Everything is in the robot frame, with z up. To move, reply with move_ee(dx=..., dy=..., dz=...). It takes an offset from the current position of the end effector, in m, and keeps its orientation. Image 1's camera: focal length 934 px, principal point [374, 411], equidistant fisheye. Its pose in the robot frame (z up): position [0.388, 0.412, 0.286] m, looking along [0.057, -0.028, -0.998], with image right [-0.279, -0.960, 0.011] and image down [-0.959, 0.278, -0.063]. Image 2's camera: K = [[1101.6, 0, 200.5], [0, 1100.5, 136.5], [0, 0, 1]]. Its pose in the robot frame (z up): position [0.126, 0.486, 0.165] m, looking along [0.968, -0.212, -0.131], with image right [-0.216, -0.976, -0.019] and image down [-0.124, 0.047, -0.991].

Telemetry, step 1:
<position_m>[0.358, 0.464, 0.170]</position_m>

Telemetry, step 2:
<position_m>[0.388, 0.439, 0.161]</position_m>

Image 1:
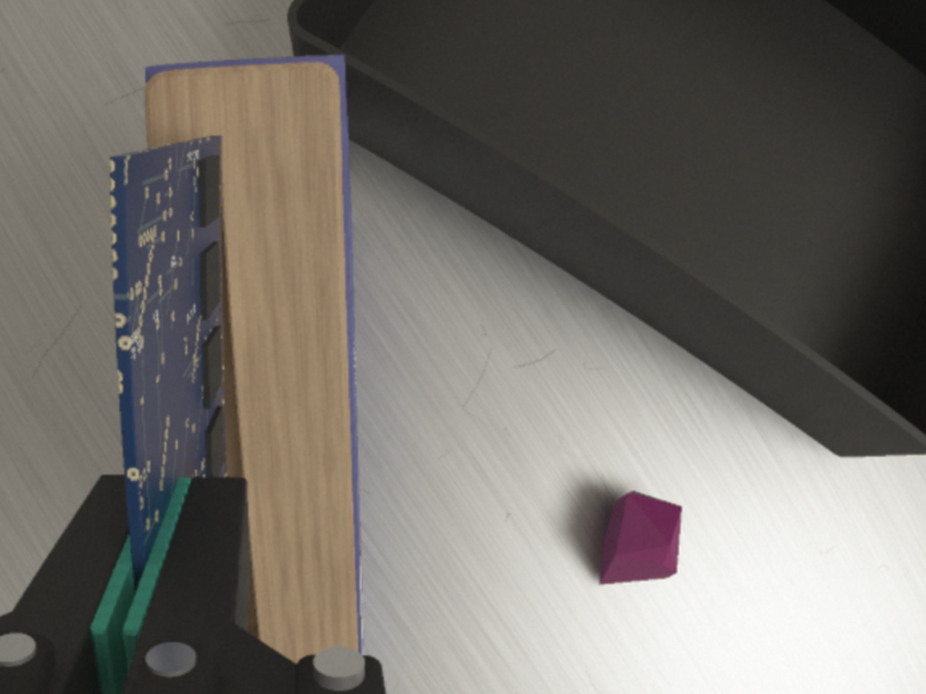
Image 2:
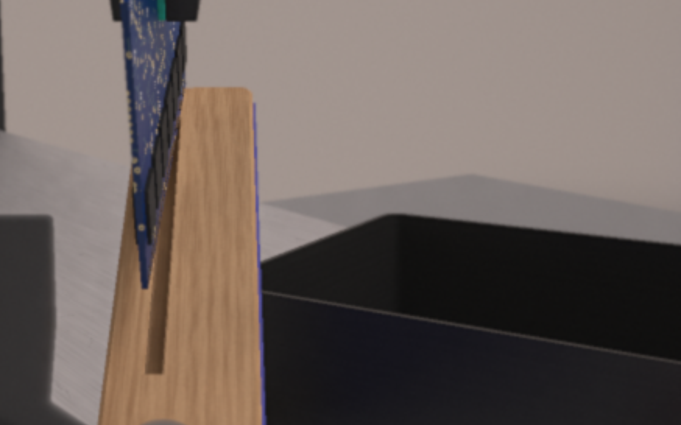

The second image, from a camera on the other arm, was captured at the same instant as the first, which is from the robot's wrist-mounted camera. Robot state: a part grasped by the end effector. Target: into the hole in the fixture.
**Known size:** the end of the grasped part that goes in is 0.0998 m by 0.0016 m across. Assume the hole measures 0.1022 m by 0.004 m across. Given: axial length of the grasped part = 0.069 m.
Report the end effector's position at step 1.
[0.358, 0.464, 0.170]
